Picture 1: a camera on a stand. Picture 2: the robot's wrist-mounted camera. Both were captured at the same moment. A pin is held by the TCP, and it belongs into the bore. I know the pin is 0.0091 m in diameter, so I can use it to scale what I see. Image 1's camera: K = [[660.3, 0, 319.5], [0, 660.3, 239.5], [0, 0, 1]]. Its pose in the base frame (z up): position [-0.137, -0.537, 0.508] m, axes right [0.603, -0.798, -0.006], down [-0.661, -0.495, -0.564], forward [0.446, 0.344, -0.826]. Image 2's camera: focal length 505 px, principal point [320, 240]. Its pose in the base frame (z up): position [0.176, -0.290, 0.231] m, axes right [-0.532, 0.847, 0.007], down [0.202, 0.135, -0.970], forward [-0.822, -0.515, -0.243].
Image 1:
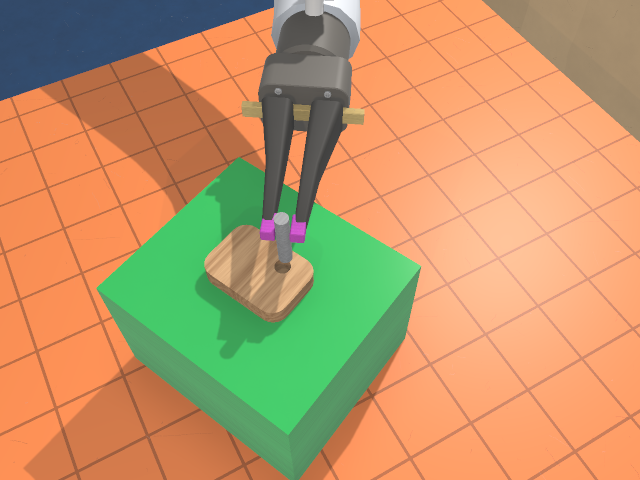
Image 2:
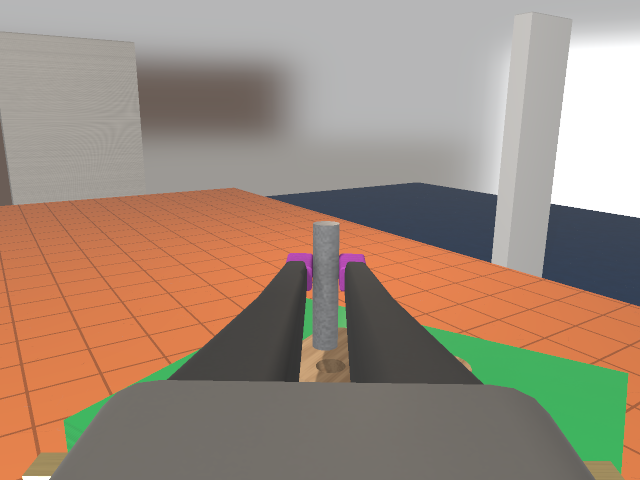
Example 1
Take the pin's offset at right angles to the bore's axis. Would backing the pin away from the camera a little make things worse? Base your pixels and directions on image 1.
Yes
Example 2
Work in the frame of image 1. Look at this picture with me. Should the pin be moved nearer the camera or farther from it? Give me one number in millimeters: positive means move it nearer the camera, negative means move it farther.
+1.3 mm
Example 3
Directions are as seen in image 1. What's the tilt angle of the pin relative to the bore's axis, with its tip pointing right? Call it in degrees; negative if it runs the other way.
+1
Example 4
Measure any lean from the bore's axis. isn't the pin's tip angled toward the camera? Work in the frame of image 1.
no
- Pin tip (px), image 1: [285, 256]
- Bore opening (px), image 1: [282, 266]
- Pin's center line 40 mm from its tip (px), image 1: [281, 222]
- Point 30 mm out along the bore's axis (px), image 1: [280, 240]
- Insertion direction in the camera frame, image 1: [0.01, 0.56, 0.83]
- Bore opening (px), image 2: [330, 365]
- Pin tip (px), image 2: [325, 345]
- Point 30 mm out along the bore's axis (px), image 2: [331, 288]
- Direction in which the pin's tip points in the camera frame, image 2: [-0.01, 0.98, 0.20]
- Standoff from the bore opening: 9.0 mm
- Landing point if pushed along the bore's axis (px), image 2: [324, 368]
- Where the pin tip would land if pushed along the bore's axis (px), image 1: [286, 264]
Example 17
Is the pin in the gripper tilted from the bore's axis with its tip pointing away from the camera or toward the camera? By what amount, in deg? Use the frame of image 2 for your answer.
Toward, 2°
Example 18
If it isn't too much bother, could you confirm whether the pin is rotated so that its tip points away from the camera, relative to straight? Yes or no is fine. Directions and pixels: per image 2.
No
